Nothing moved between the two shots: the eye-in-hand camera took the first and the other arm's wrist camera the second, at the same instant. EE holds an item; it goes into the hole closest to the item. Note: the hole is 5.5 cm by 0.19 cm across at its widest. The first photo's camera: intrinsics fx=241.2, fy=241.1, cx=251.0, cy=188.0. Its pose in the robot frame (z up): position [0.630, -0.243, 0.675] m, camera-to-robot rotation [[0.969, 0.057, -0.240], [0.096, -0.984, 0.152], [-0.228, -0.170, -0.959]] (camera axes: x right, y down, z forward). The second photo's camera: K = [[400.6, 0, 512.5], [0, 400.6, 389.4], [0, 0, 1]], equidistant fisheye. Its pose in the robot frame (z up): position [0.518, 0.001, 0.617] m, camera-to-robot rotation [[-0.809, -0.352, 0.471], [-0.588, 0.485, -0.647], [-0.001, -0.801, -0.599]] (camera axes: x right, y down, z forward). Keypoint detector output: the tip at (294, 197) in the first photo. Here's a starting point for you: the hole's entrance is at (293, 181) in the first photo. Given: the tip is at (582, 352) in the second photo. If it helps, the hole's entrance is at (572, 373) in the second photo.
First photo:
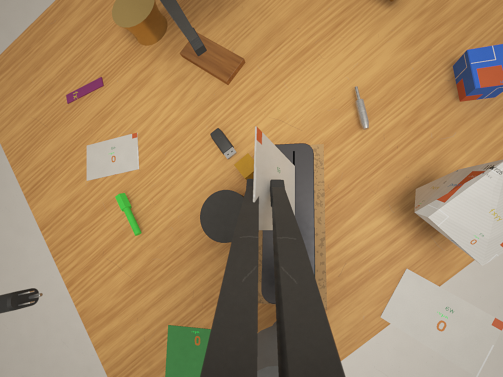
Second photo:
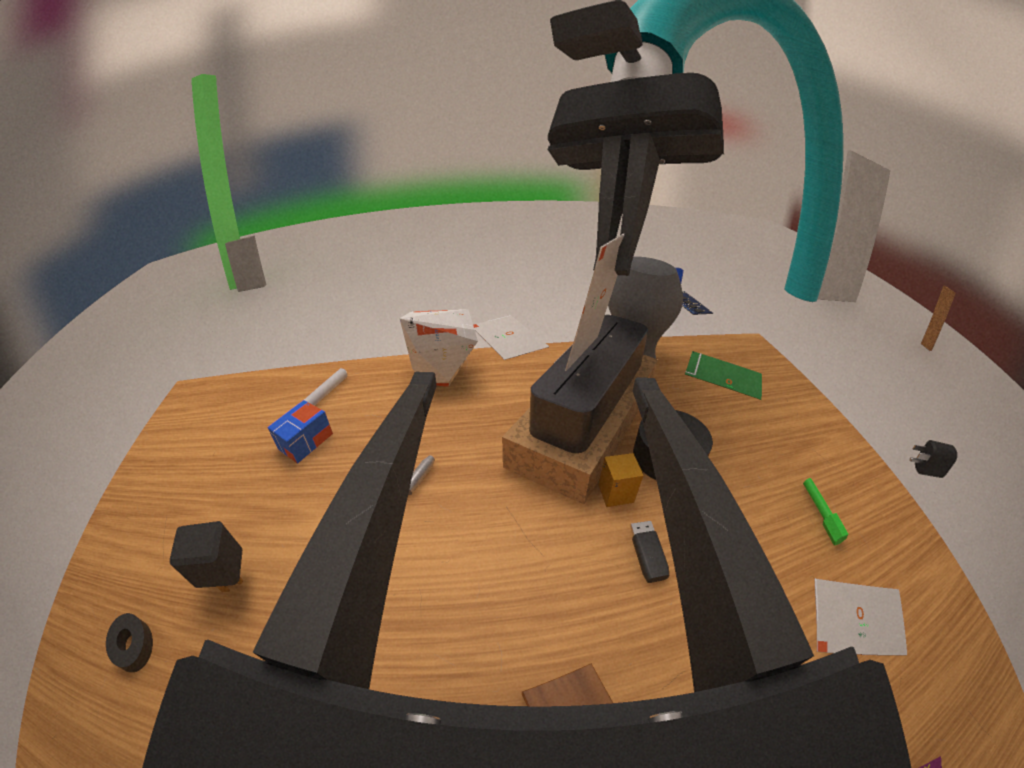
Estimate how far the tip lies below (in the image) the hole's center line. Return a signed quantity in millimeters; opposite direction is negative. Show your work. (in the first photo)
Tip at (294, 197), hole at (293, 181)
Gap along the axis ≈ 7.8 mm
Pushed straight in, it lands at (294, 198)
Its miss has a component of 17.9 px toward the bottom of the picture
Scale that way ≈ 1.14 px/mm
Offset = 17.9 / 1.14 = 15.7 mm
Answer: 15.7

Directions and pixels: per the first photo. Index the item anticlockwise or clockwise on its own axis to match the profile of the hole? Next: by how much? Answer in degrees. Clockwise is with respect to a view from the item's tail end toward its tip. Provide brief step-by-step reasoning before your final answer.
Across its tip, its midline runs from (294, 228) to (294, 167)
Matched to the hole, that would run from (294, 228) to (294, 167)
So it's rolled about 0°
Answer: 0 degrees
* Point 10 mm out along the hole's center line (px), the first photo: (293, 178)
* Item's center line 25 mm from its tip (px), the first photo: (286, 193)
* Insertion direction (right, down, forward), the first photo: [0.23, 0.17, 0.96]
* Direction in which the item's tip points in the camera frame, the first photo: [0.40, 0.16, 0.90]
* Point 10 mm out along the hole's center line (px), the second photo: (574, 360)
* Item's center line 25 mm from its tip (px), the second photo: (591, 322)
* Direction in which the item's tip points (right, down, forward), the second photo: [-0.15, 0.73, 0.66]
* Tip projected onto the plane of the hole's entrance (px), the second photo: (581, 362)
